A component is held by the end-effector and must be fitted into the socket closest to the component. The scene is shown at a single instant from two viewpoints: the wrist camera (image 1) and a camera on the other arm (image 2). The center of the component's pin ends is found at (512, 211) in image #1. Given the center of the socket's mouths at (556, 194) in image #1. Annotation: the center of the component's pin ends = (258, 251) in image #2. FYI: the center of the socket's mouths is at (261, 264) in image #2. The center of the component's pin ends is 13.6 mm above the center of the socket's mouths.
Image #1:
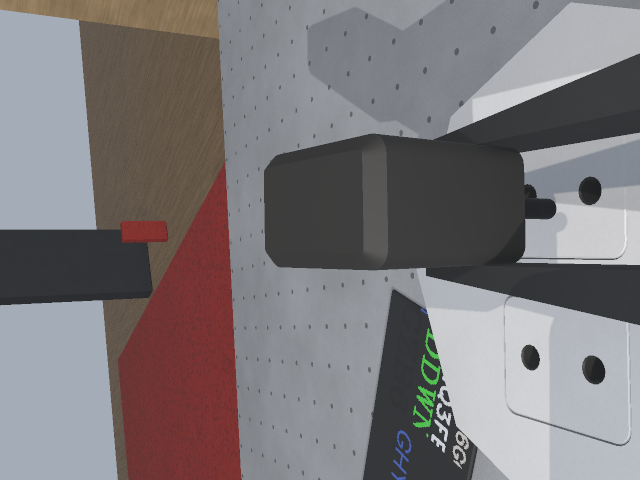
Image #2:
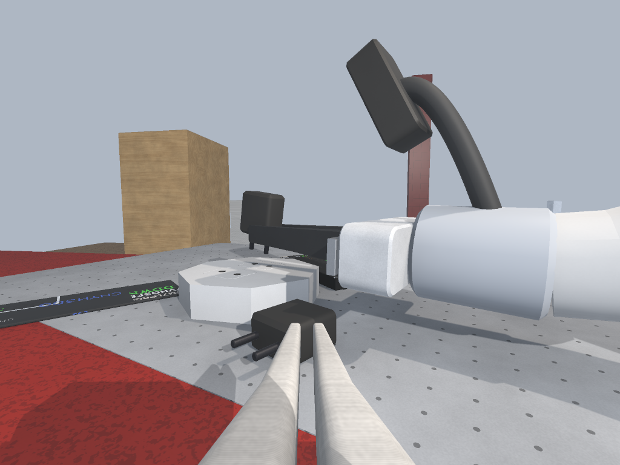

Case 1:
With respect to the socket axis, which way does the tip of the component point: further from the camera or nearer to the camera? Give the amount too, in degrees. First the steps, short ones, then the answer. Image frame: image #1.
If it were straight, the component would be seen about 47° from end-on
It's seen about 39° from end-on
Its rear end leans 47 - 39 = 8° nearer to the camera, so its tip points further from the camera
So: 8 degrees further
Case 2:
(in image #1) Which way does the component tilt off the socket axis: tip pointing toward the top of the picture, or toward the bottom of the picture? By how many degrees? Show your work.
Tip at (512, 211)
50 mm back along its center line: (333, 207)
If it were straight, that would be at (312, 208)
The difference has a component of 2.5 px toward the top of the picture
At about 5.4 px/mm, that's 2.5 / 5.4 = 0.5 mm
Its rear end leans asin(0.5 / 50) = 1° that way, so its tip points toward the bottom of the picture
So: 1 degree down
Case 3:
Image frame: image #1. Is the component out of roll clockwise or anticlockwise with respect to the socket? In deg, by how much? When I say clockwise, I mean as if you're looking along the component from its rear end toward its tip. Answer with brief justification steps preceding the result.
Across its tip, its midline runs from (512, 201) to (512, 220)
Matched to the socket, that would run from (512, 201) to (512, 220)
So it's rolled about 0°
So: 0 degrees
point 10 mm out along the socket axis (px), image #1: (524, 193)
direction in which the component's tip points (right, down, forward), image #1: [0.81, -0.01, 0.58]
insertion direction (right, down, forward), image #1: [0.89, -0.01, 0.46]
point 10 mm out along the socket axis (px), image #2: (261, 254)
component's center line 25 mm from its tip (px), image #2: (260, 225)
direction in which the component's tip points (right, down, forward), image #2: [-0.12, 0.98, 0.17]
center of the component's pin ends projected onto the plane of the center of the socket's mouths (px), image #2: (258, 265)
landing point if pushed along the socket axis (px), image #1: (556, 211)
